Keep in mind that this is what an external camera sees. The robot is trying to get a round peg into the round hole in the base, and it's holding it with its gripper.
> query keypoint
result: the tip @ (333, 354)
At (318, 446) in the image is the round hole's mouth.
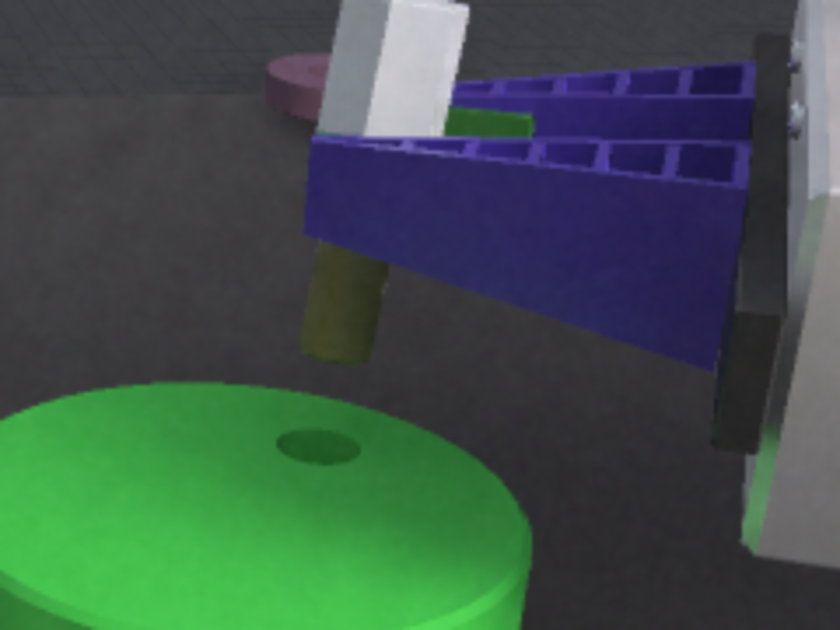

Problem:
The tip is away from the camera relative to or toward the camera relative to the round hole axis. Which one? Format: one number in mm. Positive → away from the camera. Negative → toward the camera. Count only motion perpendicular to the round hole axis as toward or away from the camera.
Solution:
4.1
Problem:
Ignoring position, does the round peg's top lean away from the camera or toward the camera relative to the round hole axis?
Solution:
away
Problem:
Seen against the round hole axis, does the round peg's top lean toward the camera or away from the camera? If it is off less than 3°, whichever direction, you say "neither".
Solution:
away
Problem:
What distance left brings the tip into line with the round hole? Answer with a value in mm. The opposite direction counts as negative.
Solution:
0.8
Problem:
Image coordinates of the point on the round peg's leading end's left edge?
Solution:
(301, 348)
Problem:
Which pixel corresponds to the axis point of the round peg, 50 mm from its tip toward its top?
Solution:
(397, 49)
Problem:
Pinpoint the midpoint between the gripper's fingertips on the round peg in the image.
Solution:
(324, 160)
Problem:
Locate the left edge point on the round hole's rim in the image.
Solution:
(275, 442)
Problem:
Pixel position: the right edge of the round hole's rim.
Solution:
(361, 451)
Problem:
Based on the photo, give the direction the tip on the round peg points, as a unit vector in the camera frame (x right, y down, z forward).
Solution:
[-0.15, 0.93, 0.34]
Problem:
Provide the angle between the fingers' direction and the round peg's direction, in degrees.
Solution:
85°
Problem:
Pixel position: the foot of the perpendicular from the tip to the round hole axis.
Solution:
(327, 363)
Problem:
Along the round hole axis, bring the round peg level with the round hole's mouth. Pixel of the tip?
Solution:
(324, 437)
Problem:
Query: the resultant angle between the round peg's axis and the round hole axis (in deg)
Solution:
9°
